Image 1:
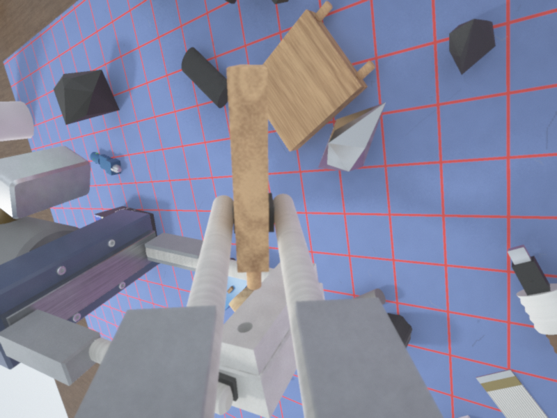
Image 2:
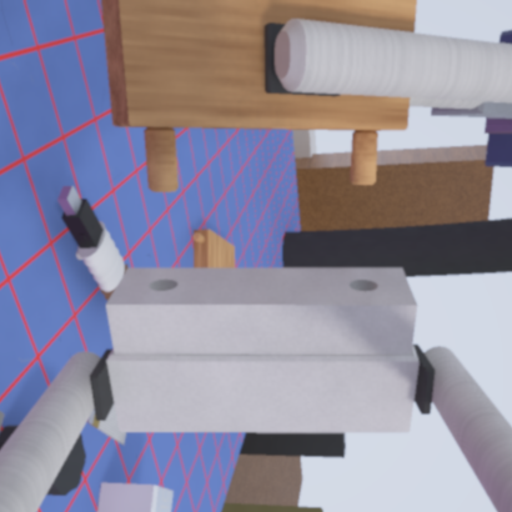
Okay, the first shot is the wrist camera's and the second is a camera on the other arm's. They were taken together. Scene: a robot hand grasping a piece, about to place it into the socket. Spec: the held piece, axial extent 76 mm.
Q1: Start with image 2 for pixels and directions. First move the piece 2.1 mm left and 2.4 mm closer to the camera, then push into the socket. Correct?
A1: No. That move goes the wrong way. Swing the piece's tail end 11° closer to the camera, pivoting on its tip. Twist it 29° clockwise, as seen from its tail end. Shift the piece 2.1 mm left and 2.4 mm farther from the camera. Then push it straight in.
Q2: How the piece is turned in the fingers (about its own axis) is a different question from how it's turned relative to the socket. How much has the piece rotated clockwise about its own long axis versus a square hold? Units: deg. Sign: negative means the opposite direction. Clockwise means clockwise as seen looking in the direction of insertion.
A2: 2
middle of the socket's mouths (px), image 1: [270, 296]
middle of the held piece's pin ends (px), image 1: [255, 255]
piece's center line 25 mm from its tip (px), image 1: [253, 202]
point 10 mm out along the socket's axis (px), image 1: [266, 277]
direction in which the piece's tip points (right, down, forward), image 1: [0.00, 0.91, 0.40]
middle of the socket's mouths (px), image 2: [263, 285]
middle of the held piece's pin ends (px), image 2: [271, 187]
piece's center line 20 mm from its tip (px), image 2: [271, 75]
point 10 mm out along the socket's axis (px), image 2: [262, 241]
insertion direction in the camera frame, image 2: [0.00, 0.85, 0.53]
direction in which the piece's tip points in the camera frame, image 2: [-0.01, 0.93, 0.36]
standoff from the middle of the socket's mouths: 21.9 mm
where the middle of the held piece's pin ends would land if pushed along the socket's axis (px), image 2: [273, 289]
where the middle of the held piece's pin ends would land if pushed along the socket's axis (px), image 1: [263, 298]
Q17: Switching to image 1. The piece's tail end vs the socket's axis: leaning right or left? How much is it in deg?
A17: 9° right
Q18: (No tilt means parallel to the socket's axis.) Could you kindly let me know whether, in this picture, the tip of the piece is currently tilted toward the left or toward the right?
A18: The tip is tilted toward the left.
